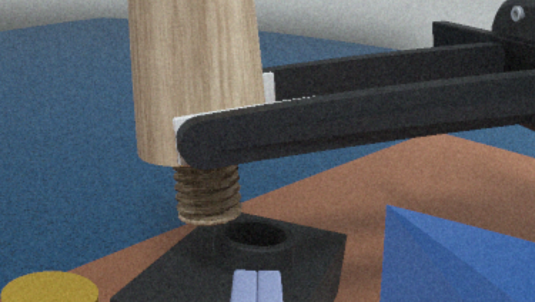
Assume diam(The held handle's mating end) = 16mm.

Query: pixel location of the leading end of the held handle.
(210,214)
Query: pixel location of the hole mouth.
(255,233)
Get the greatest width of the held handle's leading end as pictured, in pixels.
60 px
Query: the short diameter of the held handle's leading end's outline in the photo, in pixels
22 px
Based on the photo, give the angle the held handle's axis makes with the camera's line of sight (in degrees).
68°
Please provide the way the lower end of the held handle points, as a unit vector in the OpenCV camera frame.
[0.06, 0.90, 0.43]
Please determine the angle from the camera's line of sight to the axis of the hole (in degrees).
68°
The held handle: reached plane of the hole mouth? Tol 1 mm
no
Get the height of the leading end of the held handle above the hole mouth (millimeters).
9 mm
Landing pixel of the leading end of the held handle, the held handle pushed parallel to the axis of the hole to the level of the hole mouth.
(207,248)
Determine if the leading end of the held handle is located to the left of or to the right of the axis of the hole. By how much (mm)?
left, 12 mm
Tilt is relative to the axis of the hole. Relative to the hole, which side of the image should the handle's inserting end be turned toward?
Left
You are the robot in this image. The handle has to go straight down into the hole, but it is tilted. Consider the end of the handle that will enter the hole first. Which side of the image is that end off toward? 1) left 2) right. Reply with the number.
2
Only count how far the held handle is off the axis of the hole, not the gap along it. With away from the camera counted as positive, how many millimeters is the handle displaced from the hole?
-13 mm
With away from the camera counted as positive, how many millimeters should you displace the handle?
13 mm
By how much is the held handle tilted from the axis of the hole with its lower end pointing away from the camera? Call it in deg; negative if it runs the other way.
2
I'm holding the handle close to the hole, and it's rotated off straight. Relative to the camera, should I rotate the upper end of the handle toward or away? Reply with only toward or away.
away
